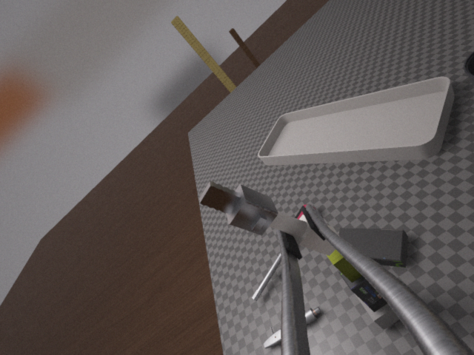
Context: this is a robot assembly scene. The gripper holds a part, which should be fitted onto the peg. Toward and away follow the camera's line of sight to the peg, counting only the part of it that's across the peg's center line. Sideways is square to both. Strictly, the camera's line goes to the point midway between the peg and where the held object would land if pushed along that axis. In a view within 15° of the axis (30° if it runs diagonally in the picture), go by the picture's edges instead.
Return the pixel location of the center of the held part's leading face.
(331, 241)

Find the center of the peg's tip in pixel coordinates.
(335, 255)

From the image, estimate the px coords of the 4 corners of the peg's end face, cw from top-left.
(326, 254), (337, 246), (344, 256), (333, 264)

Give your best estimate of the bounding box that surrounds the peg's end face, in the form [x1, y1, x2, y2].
[326, 246, 344, 264]

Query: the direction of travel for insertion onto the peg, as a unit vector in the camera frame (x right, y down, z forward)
[0.63, 0.60, 0.50]

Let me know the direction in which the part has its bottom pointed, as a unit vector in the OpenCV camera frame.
[0.85, 0.37, 0.38]

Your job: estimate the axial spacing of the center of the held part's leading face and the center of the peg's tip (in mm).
10.6 mm

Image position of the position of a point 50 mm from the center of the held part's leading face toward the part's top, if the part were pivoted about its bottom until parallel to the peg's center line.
(287, 195)

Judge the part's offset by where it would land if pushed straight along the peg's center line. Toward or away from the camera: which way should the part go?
Toward the camera

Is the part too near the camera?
No

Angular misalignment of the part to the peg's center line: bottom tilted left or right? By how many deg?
Right, 19 deg

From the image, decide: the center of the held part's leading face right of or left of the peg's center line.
Right
